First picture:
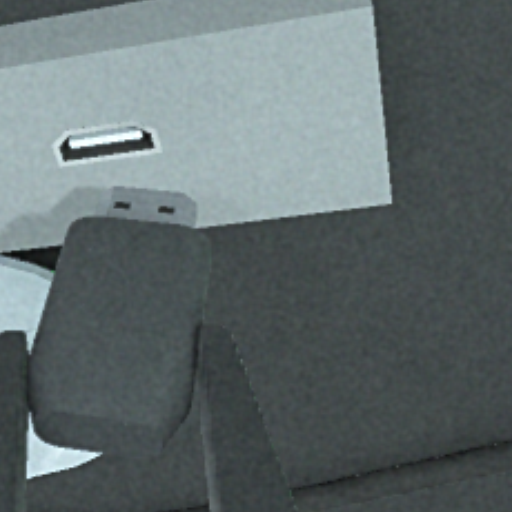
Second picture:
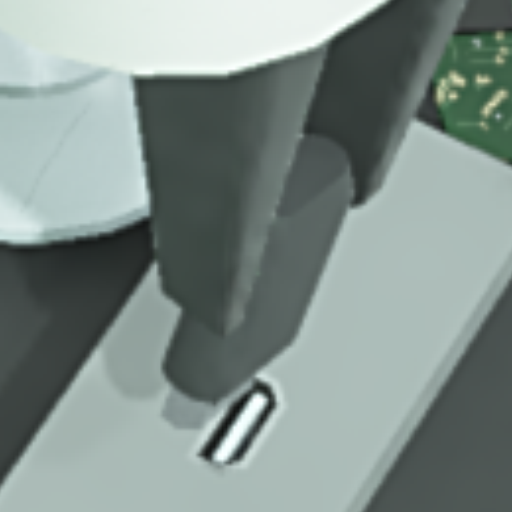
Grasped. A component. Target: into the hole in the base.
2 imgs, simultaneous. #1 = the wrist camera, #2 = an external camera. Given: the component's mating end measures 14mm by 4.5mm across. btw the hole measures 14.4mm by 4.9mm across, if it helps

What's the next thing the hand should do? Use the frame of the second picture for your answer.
Tilt the component's tail end 3° left and 5° towards the camera, pivoting on its leading end. Twist it 13° counterclockwise, as seen from its tail end. Shift the component 4.3 mm right and 5.8 mm away from the camera. Then guide it straight in.
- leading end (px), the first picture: [148, 199]
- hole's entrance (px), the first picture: [105, 142]
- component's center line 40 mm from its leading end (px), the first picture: [97, 430]
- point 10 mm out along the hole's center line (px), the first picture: [99, 186]
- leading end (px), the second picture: [210, 398]
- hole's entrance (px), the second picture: [241, 424]
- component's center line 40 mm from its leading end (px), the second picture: [295, 179]
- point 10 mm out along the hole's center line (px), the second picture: [255, 376]
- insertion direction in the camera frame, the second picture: [-0.03, 0.57, 0.82]
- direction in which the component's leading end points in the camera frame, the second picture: [-0.11, 0.62, 0.78]
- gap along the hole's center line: 11.1 mm
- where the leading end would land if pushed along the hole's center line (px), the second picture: [195, 451]
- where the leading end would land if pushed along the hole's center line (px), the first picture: [151, 150]
